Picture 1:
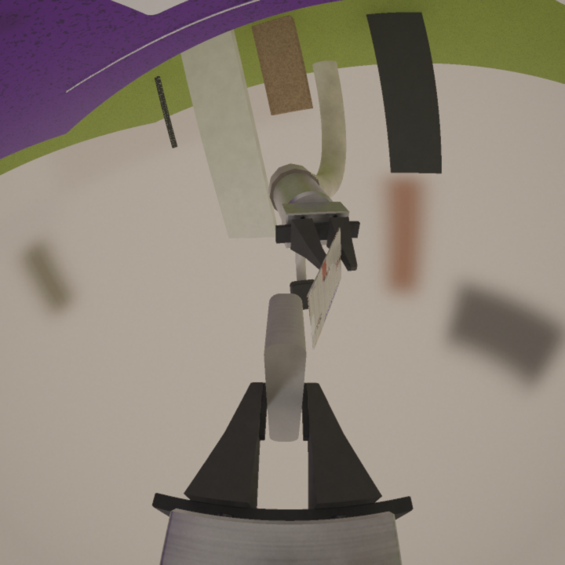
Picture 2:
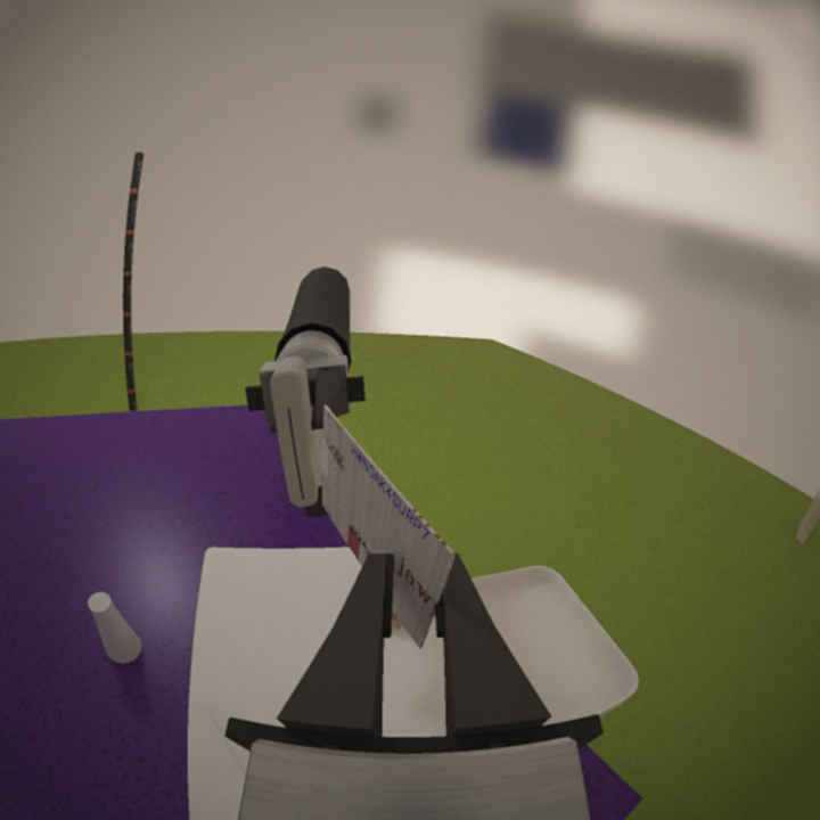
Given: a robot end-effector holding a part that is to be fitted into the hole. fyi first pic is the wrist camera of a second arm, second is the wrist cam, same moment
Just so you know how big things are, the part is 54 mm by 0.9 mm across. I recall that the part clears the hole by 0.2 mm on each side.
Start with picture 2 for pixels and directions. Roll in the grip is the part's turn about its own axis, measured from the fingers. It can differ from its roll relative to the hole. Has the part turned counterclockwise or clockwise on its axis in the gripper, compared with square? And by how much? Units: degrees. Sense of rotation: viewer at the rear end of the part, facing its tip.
Clockwise, 10°
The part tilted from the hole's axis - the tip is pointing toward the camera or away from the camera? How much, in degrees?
Toward, 7°
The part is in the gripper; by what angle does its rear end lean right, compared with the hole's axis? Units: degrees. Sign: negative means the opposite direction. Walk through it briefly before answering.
Tip at (323, 458)
50 mm back along its center line: (377, 535)
If it were straight, that would be at (321, 526)
The difference has a component of 58.6 px right
At about 2.9 px/mm, that's 58.6 / 2.9 = 20.2 mm
Its rear end leans asin(20.2 / 50) = 24° that way, so its tip points left
Answer: 24
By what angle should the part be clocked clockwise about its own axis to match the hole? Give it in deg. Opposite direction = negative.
-6
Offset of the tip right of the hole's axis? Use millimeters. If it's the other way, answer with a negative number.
13.4
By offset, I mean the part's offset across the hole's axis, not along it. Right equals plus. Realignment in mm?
-13.4 mm
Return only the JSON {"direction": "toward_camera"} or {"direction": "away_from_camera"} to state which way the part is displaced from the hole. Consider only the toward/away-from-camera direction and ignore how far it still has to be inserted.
{"direction": "toward_camera"}
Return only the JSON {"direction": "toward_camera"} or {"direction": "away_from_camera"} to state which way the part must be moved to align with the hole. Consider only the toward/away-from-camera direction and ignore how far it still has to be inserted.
{"direction": "away_from_camera"}
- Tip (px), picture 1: (310, 325)
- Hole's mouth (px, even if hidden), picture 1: (285, 343)
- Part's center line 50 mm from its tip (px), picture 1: (330, 279)
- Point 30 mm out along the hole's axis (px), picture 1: (285, 310)
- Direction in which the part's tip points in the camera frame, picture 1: [-0.39, 0.61, -0.69]
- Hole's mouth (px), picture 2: (295, 456)
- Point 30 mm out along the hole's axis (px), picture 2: (290, 485)
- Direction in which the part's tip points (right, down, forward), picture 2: [-0.53, -0.44, 0.73]
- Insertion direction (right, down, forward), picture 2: [-0.17, -0.32, 0.93]
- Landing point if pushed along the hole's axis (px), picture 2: (324, 431)
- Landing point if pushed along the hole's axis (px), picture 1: (314, 359)
